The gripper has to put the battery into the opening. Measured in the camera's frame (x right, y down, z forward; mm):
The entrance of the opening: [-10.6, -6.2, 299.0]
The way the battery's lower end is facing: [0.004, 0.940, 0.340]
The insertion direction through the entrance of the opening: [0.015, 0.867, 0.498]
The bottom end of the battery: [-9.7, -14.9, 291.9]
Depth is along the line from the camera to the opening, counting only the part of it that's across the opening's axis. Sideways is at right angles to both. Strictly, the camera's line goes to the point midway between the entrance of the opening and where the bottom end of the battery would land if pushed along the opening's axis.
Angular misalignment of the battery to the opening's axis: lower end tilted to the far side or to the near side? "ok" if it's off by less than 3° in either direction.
near side
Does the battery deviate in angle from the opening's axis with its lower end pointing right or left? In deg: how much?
1.1° left
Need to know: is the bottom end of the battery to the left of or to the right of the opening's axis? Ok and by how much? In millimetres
1.0 mm right
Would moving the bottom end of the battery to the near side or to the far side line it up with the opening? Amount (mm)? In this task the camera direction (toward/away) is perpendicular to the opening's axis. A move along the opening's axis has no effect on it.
1.9 mm to the far side
